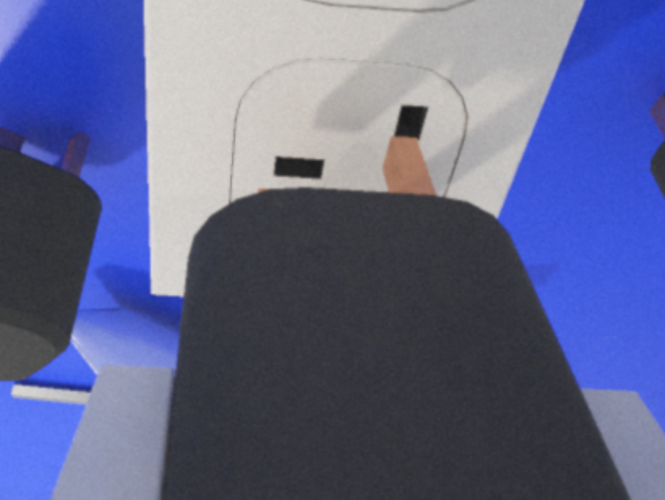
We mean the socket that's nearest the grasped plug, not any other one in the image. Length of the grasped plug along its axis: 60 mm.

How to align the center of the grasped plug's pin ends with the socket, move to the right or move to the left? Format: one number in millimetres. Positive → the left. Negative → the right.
-3.2

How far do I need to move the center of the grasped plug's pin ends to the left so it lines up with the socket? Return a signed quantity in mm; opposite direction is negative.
-3.2

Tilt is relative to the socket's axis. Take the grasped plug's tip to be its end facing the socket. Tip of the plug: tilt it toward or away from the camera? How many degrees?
Away, 1.8°

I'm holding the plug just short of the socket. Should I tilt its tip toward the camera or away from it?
Away from the camera.

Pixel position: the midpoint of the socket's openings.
(342, 170)

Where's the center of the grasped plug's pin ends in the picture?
(326, 199)

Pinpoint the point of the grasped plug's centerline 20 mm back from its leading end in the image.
(341, 299)

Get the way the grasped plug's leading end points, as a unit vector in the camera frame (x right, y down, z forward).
[0.00, -0.58, 0.81]

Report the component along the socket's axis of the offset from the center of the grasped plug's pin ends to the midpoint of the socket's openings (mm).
6.4

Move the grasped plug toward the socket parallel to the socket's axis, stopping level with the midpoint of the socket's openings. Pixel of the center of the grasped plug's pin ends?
(323, 174)
